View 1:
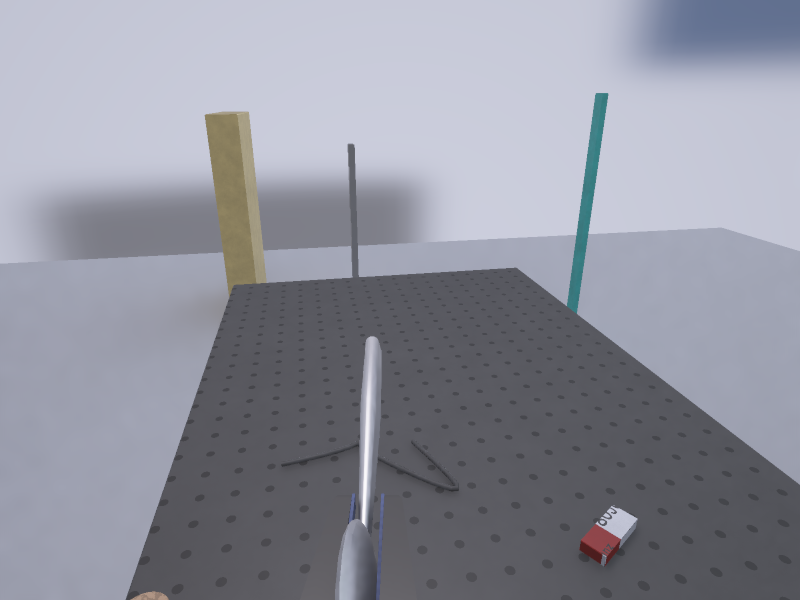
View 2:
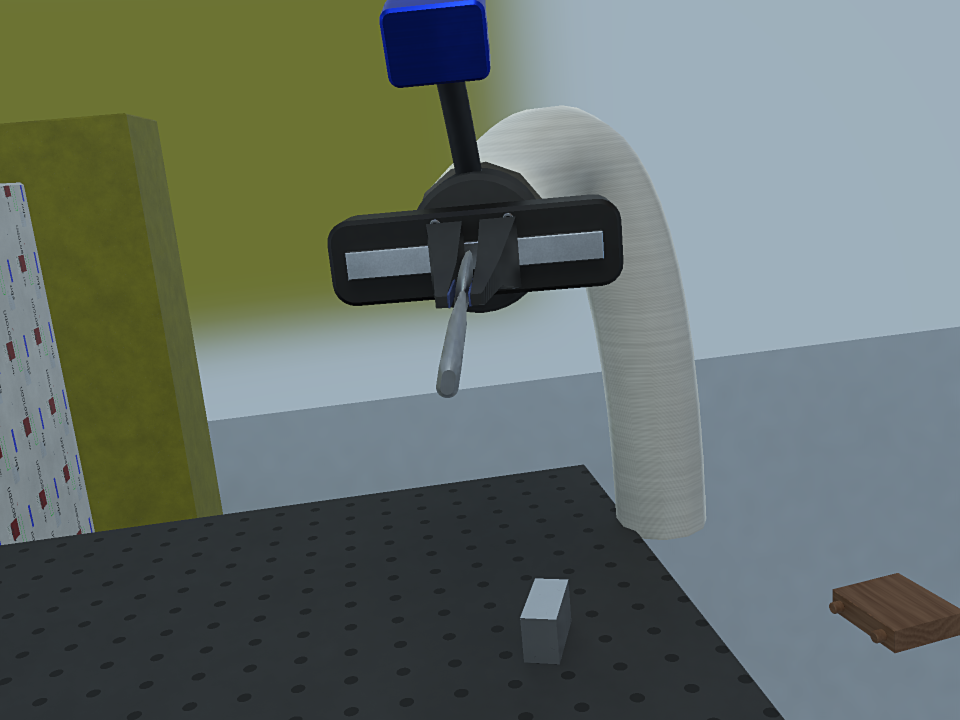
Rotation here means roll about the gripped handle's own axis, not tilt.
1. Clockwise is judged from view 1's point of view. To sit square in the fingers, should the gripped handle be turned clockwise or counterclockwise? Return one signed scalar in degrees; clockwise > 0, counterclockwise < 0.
14
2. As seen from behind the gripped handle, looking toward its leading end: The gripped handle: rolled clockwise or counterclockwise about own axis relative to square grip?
Counterclockwise
